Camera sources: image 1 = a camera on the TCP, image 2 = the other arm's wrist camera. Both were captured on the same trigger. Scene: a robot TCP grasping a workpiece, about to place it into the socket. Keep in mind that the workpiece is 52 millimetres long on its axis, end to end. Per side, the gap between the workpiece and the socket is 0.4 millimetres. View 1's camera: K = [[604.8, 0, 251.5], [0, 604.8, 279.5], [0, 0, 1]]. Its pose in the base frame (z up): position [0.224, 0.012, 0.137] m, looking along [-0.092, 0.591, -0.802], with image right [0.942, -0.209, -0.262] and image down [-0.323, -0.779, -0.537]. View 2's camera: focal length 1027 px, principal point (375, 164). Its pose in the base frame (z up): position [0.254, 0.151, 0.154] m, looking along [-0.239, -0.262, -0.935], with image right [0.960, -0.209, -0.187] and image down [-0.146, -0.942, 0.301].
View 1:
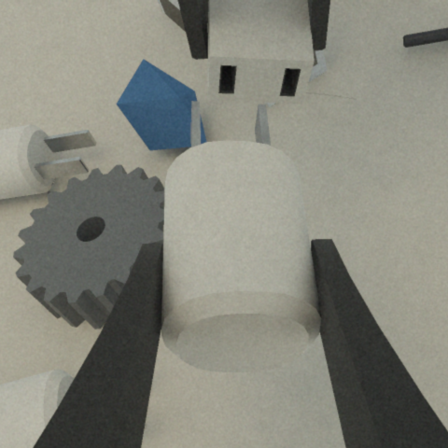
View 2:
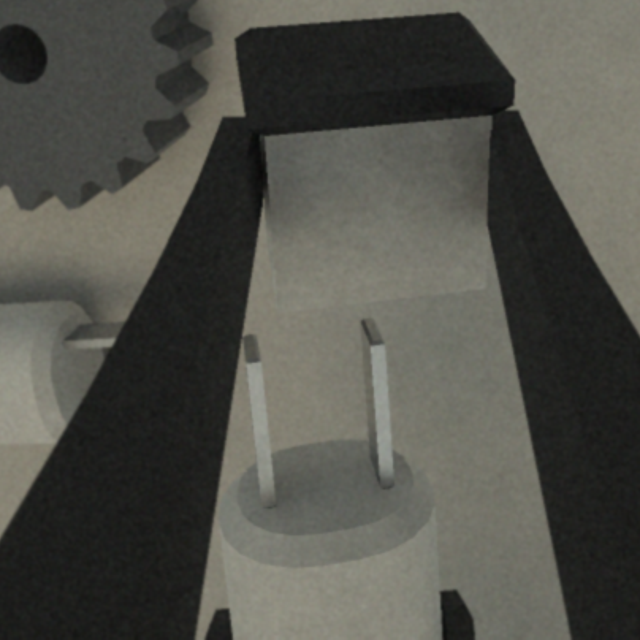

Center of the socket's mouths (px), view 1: (258, 81)
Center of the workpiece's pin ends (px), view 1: (227, 114)
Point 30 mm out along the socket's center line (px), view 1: (265, 210)
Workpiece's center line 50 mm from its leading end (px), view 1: (242, 335)
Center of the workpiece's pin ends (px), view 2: (312, 337)
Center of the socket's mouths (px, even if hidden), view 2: (371, 265)
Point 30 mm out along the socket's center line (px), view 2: (376, 485)
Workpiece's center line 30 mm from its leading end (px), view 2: (333, 580)
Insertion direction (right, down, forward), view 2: [-0.02, -0.89, -0.46]
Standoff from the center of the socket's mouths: 8 mm
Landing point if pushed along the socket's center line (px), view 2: (308, 270)
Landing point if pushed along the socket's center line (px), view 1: (227, 81)
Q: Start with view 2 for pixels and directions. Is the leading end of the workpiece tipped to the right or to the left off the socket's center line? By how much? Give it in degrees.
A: Left, 2°
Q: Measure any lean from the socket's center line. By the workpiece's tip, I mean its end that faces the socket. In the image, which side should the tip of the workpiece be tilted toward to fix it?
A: Right
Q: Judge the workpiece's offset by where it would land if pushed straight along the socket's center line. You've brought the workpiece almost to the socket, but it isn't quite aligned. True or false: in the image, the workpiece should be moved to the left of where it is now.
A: False
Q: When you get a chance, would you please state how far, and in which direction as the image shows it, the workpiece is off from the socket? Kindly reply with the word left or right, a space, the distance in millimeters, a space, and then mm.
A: left 6 mm
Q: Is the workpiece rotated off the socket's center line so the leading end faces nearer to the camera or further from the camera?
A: Further
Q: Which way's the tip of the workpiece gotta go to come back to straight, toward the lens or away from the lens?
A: Toward
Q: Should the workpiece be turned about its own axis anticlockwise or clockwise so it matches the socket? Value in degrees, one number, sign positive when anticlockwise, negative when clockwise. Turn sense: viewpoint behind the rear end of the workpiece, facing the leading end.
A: +1
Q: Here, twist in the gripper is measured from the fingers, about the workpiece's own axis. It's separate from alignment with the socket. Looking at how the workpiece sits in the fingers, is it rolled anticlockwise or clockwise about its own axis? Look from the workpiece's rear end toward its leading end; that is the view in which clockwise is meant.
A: Clockwise
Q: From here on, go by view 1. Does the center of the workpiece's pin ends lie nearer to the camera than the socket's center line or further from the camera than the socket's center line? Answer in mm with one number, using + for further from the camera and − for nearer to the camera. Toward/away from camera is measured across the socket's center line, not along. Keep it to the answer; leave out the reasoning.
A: 0
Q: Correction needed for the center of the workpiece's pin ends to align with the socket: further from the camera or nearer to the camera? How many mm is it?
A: 0 mm
